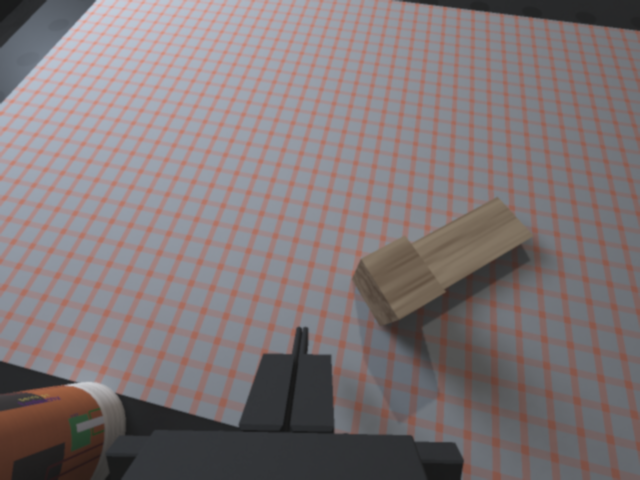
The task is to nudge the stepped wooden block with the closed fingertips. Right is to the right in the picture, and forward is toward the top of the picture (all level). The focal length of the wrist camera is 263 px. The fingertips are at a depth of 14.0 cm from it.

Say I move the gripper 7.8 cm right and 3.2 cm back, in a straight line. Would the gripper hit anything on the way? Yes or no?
No
